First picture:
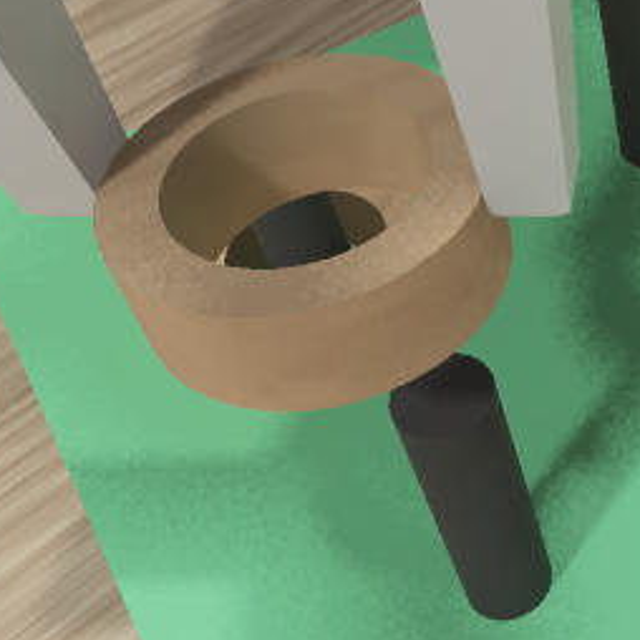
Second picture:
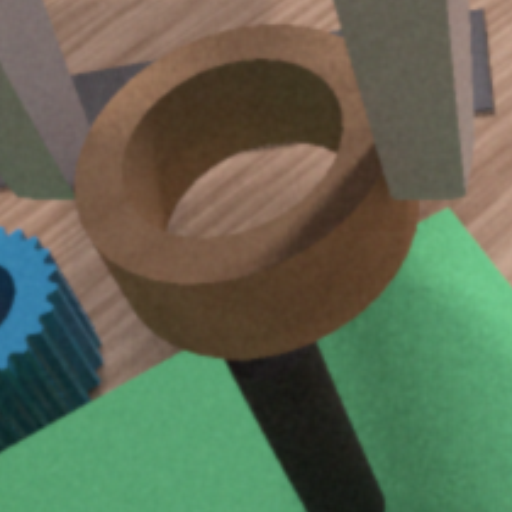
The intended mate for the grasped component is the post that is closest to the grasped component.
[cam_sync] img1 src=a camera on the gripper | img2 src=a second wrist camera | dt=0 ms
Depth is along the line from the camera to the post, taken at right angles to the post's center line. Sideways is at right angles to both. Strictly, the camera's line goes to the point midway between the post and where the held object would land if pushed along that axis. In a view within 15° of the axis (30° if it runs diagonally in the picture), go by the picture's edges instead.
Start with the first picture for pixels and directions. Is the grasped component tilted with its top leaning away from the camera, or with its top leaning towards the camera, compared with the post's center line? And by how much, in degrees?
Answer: away, 1°
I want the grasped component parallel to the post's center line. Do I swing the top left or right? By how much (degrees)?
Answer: left, 2°
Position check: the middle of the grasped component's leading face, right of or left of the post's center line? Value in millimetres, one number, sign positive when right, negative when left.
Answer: -3.9
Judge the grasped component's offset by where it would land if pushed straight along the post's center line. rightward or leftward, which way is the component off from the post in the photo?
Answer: leftward
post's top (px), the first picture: (442, 395)
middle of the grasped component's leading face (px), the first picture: (334, 270)
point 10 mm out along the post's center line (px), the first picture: (414, 318)
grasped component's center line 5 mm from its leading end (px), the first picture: (316, 222)
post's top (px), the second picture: (266, 340)
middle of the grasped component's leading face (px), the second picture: (266, 225)
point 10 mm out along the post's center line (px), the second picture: (234, 270)
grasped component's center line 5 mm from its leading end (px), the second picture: (248, 184)
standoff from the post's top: 15.6 mm
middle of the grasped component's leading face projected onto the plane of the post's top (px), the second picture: (312, 340)
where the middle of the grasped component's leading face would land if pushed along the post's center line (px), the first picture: (386, 396)
